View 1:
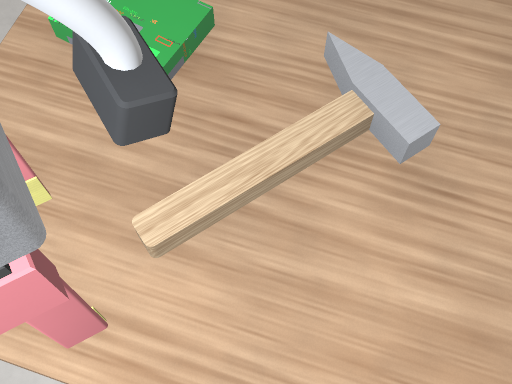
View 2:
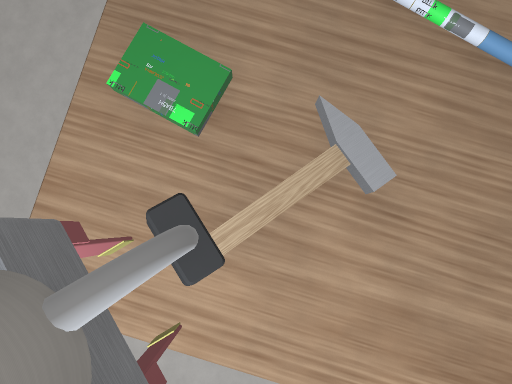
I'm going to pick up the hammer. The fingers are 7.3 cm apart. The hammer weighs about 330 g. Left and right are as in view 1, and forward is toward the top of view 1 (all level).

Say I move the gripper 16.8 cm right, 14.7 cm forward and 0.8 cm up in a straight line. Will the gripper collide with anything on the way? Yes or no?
No
